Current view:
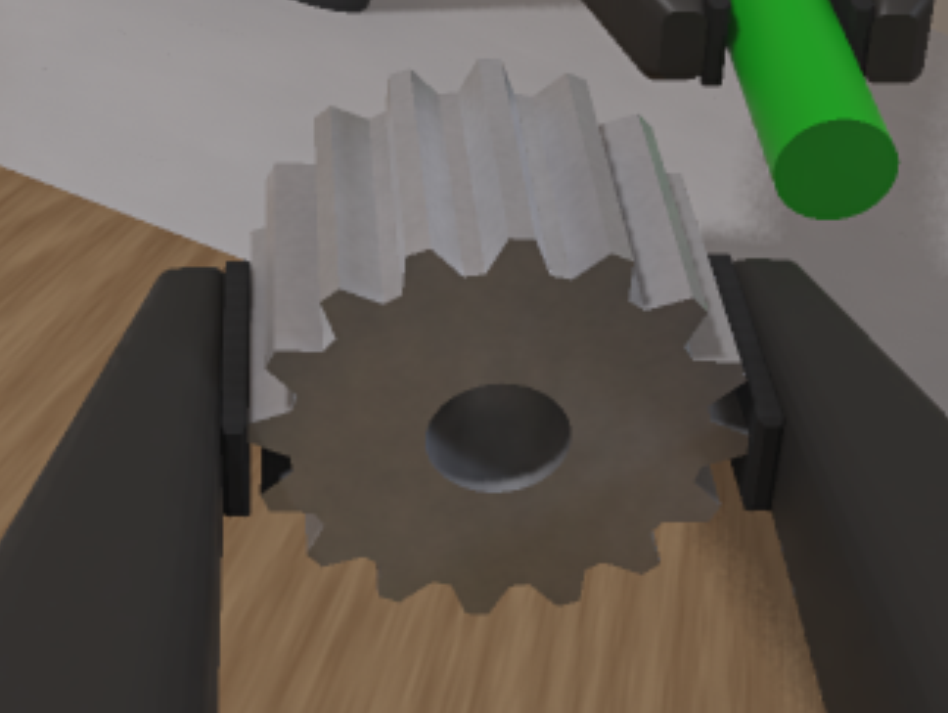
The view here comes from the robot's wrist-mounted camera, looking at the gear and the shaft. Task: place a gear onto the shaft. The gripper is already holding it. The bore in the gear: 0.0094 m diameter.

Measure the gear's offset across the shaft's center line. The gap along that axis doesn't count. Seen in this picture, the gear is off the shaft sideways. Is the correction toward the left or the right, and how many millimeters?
Toward the right, 27.1 mm
